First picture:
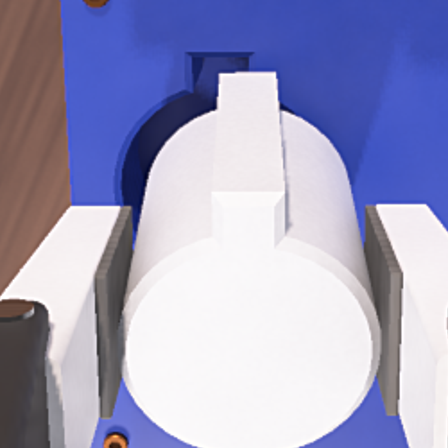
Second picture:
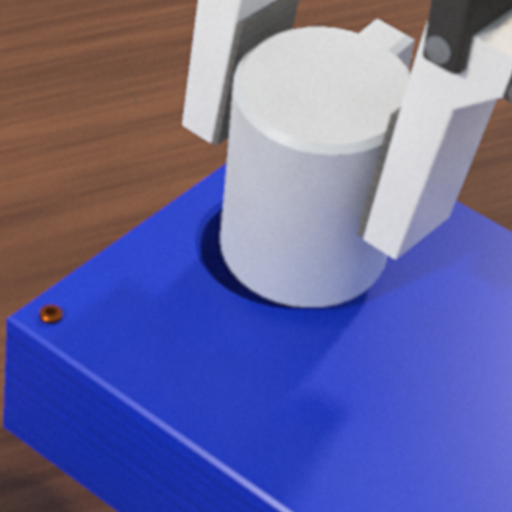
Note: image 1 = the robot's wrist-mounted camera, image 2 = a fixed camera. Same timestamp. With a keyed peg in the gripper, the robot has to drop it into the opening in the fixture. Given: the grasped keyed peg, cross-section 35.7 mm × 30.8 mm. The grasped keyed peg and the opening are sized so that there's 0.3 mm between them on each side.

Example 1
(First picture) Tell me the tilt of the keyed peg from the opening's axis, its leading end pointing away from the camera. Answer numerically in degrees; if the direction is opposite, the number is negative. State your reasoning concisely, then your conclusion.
Leading end at (248, 197)
30 mm back along its center line: (249, 301)
If it were straight, that would be at (239, 275)
The difference has a component of 25.3 px farther from the camera
At about 7.39 px/mm, that's 25.3 / 7.39 = 3.4 mm
Its tail end leans asin(3.4 / 30) = 7° that way, so its leading end points closer to the camera
So: -7
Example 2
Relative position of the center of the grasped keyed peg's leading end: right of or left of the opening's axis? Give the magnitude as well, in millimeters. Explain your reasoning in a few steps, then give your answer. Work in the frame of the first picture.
Leading end at (248, 197), opening at (221, 189)
Gap along the axis ≈ 3.1 mm
Pushed straight in, it lands at (249, 191)
Its miss has a component of 27.9 px right
Scale that way ≈ 6.49 px/mm
Offset = 27.9 / 6.49 = 4.3 mm
So: Right, 4.3 mm
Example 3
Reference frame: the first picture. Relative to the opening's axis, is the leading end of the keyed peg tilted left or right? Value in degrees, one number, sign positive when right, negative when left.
-3
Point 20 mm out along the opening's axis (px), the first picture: (212, 236)
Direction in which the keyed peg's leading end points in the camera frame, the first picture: [-0.02, -0.40, 0.91]
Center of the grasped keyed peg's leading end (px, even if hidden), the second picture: (303, 246)
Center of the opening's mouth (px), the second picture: (283, 246)
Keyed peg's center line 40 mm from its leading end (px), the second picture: (324, 91)
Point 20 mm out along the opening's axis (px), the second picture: (297, 165)
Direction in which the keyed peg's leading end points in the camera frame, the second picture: [-0.01, 0.69, 0.73]
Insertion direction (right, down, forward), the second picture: [-0.06, 0.77, 0.64]
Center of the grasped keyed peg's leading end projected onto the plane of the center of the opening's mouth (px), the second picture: (301, 258)
